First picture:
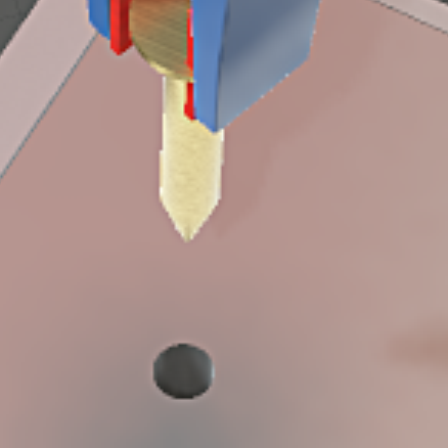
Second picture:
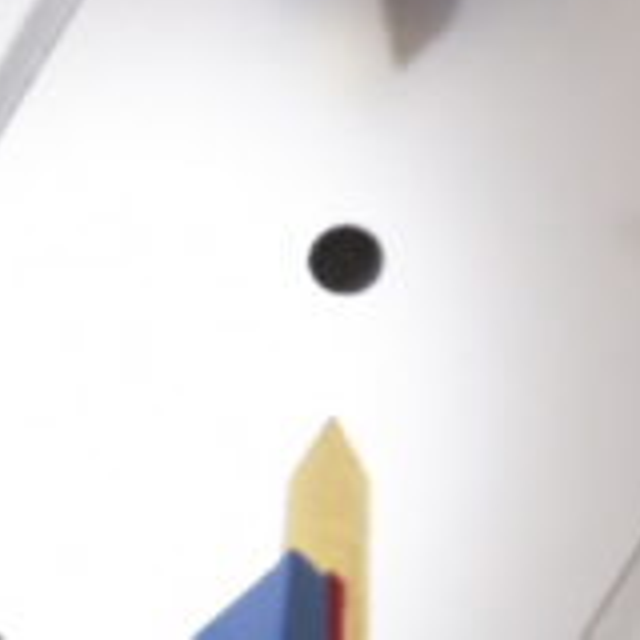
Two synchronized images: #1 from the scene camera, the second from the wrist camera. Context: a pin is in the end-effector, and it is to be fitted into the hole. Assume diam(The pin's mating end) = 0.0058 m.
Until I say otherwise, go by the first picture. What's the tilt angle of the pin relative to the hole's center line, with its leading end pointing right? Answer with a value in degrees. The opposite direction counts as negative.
0
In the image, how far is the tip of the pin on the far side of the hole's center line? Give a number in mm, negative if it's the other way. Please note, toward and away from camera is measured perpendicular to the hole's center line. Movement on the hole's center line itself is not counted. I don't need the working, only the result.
1
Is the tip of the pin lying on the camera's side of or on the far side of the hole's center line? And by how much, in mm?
1 mm to the far side
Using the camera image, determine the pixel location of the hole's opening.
(183, 371)
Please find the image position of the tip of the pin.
(187, 237)
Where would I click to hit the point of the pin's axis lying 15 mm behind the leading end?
(191, 160)
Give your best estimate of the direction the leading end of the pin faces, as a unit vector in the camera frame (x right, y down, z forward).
[-0.06, 0.62, 0.78]
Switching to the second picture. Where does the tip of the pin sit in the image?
(332, 416)
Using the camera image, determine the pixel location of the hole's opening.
(345, 260)
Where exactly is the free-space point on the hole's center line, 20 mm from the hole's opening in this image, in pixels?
(336, 386)
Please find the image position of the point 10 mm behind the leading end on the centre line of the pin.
(327, 502)
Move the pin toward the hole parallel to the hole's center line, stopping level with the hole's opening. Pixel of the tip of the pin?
(344, 249)
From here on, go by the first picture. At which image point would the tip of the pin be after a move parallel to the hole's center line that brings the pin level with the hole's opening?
(182, 363)
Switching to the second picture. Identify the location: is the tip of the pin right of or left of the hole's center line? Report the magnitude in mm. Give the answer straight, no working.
0 mm
